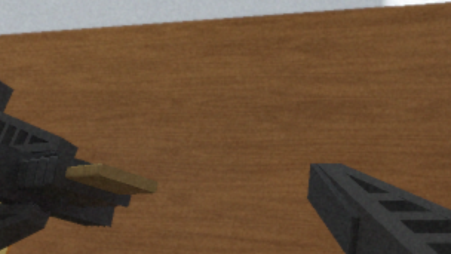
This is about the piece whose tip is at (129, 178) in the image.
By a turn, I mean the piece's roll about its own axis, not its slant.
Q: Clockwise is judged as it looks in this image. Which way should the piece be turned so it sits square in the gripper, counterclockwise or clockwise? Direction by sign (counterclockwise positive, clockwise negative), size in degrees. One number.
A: -13
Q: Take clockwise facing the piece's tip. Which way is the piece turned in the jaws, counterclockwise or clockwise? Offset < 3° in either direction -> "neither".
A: counterclockwise
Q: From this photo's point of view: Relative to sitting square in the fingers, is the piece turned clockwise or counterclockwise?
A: counterclockwise
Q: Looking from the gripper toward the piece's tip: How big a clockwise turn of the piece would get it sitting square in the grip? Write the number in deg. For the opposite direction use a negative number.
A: -13
